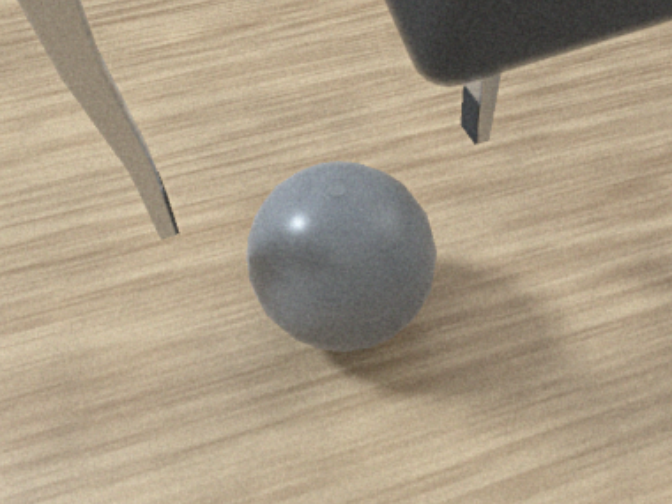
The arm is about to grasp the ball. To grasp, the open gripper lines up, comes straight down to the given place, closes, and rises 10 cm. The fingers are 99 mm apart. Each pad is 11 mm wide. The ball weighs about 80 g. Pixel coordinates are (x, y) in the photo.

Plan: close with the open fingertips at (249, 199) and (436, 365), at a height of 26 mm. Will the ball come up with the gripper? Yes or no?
Yes
